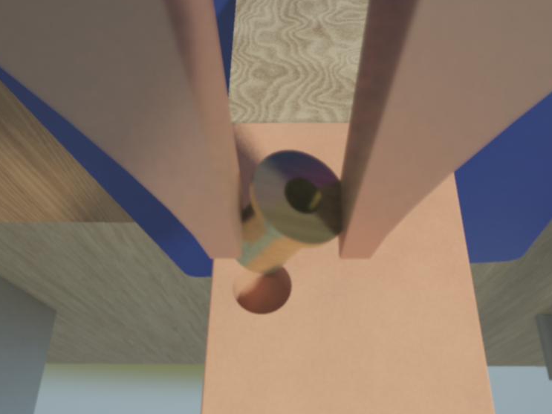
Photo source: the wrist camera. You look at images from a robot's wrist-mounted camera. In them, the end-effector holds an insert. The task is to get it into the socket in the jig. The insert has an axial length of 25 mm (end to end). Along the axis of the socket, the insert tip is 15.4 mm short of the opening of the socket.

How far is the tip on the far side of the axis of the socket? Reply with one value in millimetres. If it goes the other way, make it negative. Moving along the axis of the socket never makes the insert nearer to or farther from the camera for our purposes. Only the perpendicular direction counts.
5.6
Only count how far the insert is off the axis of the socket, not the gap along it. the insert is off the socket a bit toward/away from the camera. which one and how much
away, 5.6 mm
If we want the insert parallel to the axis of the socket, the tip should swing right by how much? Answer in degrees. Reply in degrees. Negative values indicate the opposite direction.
24
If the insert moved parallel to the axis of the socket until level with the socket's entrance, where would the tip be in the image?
[262, 267]
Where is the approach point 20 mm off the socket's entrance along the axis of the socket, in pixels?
[257, 256]
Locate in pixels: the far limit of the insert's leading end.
[255, 214]
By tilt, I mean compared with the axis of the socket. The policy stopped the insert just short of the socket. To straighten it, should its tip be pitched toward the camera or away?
Its tip should be pitched toward the camera.
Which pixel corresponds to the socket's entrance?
[262, 285]
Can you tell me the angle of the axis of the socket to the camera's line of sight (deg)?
21
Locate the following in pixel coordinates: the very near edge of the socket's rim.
[266, 314]
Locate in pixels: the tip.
[259, 243]
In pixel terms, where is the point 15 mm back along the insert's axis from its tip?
[283, 217]
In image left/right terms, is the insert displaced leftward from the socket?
No
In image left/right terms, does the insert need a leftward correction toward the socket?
Yes
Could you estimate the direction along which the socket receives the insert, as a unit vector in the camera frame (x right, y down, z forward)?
[0.01, 0.40, 0.91]
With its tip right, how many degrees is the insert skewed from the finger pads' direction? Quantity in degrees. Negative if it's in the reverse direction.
-25
